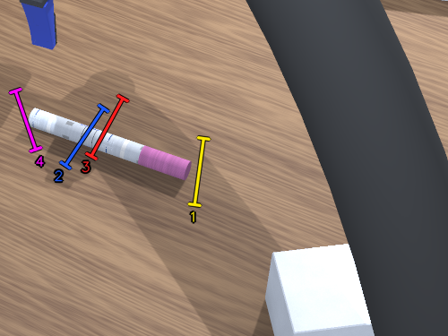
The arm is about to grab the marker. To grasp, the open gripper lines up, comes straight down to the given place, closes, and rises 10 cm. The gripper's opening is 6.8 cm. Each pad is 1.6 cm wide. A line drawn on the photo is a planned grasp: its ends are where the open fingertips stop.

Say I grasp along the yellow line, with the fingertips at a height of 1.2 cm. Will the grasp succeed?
No
